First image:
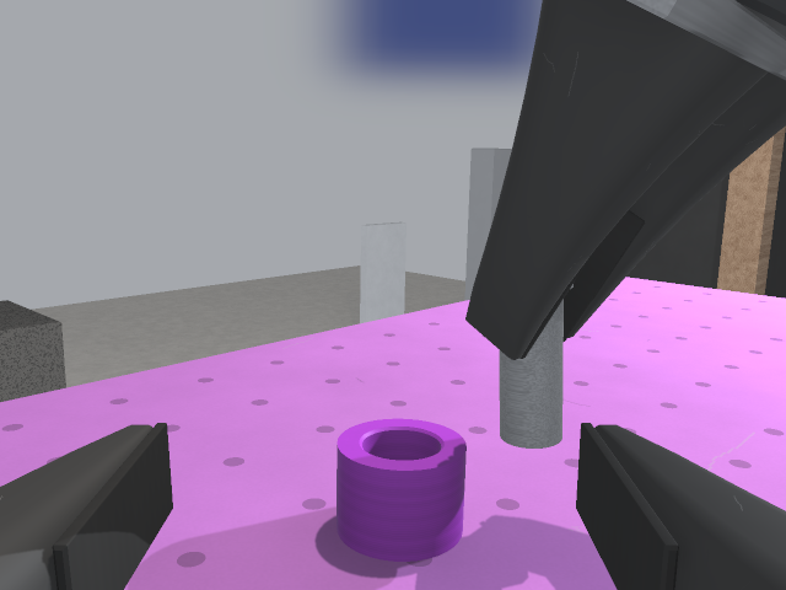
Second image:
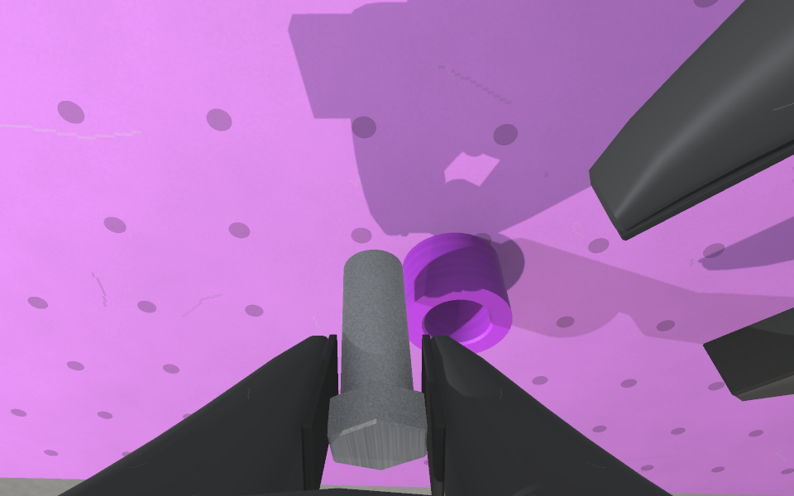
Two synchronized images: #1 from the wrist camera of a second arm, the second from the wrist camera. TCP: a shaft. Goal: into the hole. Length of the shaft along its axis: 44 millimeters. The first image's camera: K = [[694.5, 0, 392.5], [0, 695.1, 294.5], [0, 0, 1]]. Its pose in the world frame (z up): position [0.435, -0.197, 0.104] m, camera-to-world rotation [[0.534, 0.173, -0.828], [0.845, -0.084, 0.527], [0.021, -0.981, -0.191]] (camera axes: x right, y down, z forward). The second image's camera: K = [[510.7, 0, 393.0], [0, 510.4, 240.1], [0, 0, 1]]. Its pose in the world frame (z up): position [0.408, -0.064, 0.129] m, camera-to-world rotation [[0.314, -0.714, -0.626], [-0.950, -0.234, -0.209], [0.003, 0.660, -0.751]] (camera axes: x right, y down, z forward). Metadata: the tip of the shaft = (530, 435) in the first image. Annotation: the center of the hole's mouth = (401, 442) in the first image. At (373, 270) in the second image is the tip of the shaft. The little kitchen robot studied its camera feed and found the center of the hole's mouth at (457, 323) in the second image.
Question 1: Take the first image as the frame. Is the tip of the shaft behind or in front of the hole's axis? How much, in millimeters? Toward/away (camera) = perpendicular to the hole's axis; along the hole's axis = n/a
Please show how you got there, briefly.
The first image: tip at (530, 435), hole at (401, 442)
The second image: tip at (373, 270), hole at (457, 323)
Let g be the gap along the axis, d the offset away from the first image's camera, and s the offset to the right in the first image
s ≈ 29.5 mm
In the first image it looks 2.3 mm out along the axis: 0.92 g + 0.39 d - 0.04 s = 2.3
In the second image it looks -18.6 mm across the axis (right is positive): -0.92 d - 0.4 s = -18.6
Solving: g = 0.6 mm, d = 7.4 mm
Answer: Behind, 7.4 mm
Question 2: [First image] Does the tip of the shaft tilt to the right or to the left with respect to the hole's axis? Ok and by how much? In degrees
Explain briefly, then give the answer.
Tip at (530, 435)
20 mm back along its center line: (530, 353)
If it were straight, that would be at (536, 353)
The difference has a component of 5.4 px to the left
At about 4.47 px/mm, that's 5.4 / 4.47 = 1.2 mm
Its rear end leans asin(1.2 / 20) = 3° that way, so its tip points to the right
Answer: Right, 3°
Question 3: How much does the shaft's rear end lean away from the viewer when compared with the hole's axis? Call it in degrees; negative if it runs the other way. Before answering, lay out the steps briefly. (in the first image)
Tip at (530, 435)
20 mm back along its center line: (530, 353)
If it were straight, that would be at (536, 353)
The difference has a component of 0.5 px toward the viewer
At about 1.23 px/mm, that's 0.5 / 1.23 = 0.4 mm
Its rear end leans asin(0.4 / 20) = 1° that way, so its tip points away from the viewer
Answer: -1
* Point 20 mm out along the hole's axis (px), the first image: (403, 357)
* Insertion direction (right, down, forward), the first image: [-0.02, 0.98, 0.19]
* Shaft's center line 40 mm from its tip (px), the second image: (378, 428)
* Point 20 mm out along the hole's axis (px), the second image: (465, 388)
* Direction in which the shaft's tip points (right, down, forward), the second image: [-0.05, -0.69, 0.72]
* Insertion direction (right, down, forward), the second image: [0.00, -0.66, 0.75]
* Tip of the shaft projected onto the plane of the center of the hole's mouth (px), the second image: (373, 268)
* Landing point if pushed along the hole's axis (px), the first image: (530, 438)
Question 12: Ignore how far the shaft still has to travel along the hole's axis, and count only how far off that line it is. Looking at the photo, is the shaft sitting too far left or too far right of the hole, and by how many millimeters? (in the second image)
Too far left, 20.8 mm
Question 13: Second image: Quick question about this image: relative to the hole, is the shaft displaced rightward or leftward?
It's displaced leftward.
